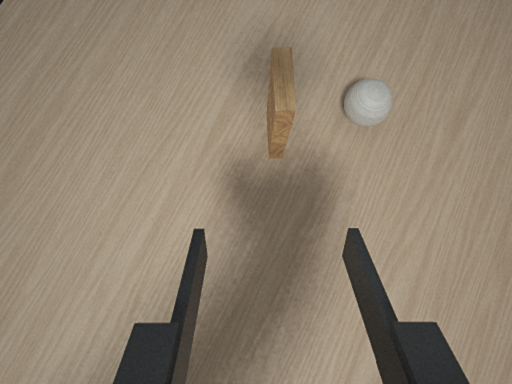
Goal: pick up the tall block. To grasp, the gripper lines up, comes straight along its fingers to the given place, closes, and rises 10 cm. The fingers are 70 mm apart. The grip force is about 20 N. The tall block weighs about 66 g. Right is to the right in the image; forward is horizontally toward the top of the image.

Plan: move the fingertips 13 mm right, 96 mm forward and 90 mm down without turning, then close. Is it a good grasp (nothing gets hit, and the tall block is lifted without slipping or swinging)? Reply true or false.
false

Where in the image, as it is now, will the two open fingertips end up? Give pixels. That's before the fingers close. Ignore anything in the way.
(242, 131) and (323, 131)

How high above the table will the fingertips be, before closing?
96 mm

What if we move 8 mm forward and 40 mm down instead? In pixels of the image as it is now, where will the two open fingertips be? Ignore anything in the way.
(216, 232) and (325, 232)

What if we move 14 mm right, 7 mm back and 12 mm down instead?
(234, 256) and (364, 256)

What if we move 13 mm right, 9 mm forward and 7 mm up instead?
(230, 224) and (374, 223)

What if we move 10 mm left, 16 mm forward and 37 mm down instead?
(200, 219) and (311, 218)

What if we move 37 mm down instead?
(215, 244) and (327, 243)

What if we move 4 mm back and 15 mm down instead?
(210, 250) and (337, 250)

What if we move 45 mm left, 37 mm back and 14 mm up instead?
(95, 328) and (255, 328)

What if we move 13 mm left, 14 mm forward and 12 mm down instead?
(187, 216) and (314, 216)
